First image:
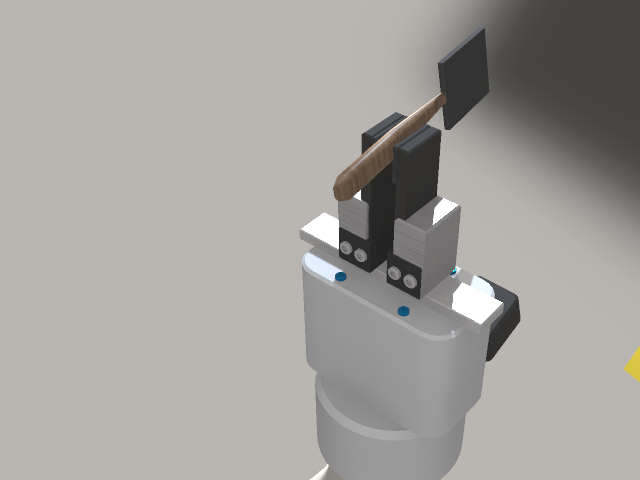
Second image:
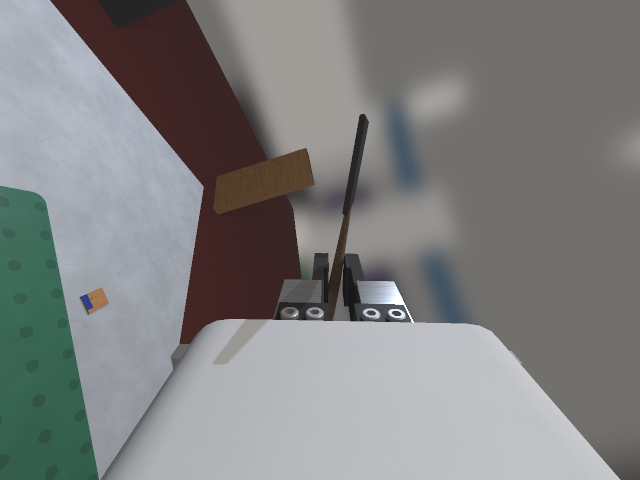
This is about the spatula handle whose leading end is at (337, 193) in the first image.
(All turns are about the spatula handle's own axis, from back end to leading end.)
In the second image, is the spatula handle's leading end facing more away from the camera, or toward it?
away

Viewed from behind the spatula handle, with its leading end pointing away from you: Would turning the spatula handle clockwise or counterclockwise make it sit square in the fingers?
counterclockwise

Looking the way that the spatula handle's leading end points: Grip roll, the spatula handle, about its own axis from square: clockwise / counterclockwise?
clockwise

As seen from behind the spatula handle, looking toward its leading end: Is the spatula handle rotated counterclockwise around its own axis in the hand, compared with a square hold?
no
